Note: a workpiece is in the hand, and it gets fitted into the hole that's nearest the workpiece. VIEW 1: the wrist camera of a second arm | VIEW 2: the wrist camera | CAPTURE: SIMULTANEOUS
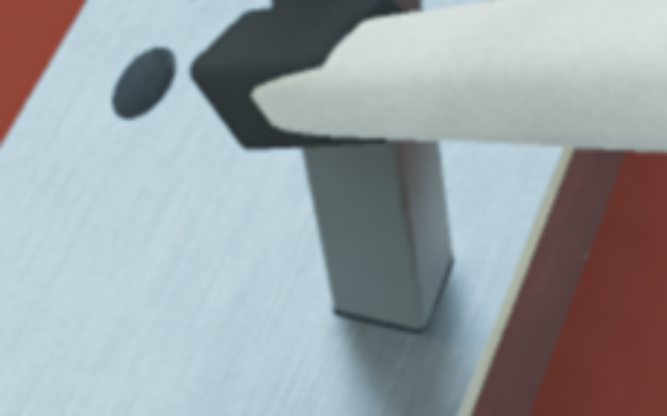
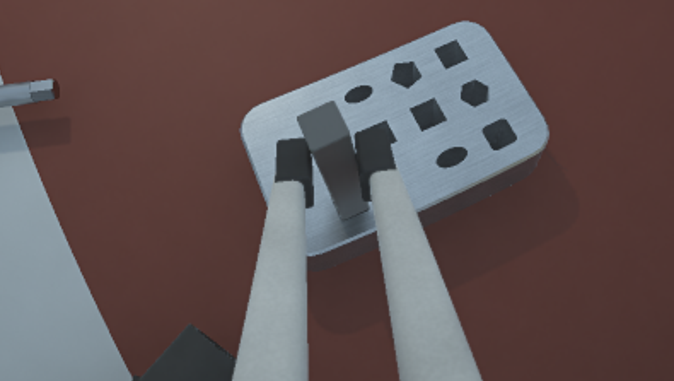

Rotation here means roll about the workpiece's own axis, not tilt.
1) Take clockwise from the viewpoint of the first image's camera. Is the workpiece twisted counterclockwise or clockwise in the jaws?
counterclockwise
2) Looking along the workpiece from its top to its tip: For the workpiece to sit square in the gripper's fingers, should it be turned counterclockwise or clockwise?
clockwise
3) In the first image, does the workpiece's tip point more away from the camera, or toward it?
away
